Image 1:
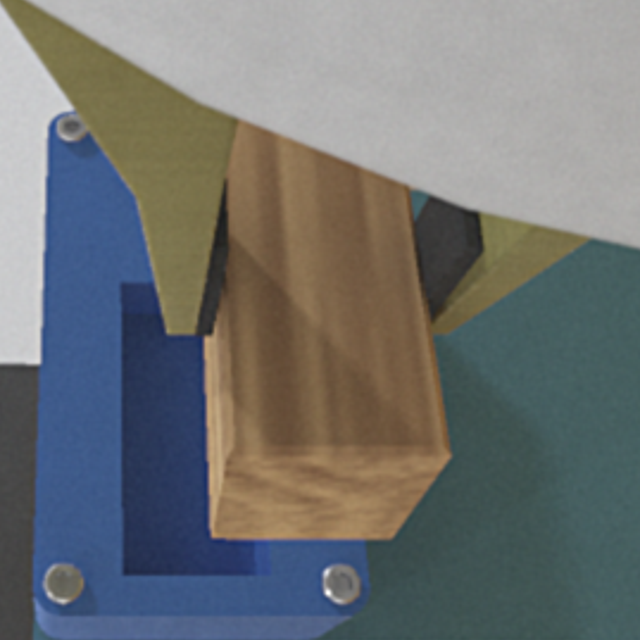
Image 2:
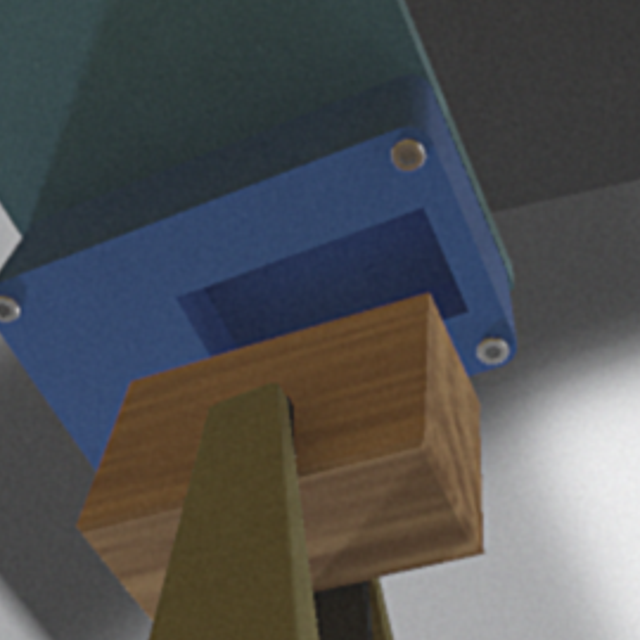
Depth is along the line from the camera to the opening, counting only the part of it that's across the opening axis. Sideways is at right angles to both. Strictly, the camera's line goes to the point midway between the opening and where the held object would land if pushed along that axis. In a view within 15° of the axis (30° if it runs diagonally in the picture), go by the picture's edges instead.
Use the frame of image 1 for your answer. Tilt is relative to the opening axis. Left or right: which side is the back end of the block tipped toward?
Left
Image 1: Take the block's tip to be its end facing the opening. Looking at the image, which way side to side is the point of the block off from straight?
Right
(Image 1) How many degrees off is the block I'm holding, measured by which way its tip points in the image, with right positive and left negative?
5°
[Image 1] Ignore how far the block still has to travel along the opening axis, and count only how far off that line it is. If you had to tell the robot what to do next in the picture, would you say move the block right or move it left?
I'd say move it left.
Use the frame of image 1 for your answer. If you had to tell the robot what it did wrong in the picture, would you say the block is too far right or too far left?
I'd say it's too far right.
